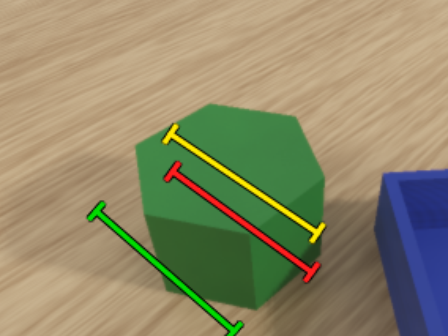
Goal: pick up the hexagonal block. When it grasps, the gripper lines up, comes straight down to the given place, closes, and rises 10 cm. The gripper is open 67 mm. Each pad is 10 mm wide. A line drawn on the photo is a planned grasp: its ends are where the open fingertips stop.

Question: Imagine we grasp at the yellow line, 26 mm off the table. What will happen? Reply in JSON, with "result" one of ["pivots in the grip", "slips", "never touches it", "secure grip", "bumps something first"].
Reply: {"result": "secure grip"}
